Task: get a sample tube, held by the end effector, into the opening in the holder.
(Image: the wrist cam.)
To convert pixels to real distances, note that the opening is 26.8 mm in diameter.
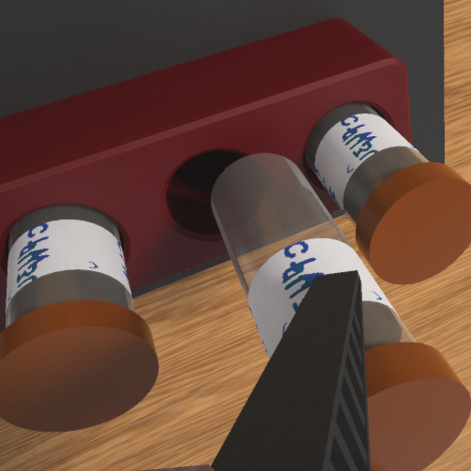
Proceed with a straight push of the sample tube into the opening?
No. Shift the sample tube 9.8 mm left and 1.2 mm farther from the camera. Then push it straight in.
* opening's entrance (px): x=218, y=197
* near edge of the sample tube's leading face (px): x=242, y=160
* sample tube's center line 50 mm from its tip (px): x=326, y=324
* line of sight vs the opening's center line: 35 degrees
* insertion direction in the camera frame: [-0.42, -0.59, 0.69]
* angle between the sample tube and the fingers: 24 degrees
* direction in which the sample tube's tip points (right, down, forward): [-0.40, -0.58, 0.71]
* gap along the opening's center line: 8.6 mm
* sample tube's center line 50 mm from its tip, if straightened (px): x=333, y=326
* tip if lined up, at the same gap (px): x=226, y=214
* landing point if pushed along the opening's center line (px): x=249, y=178
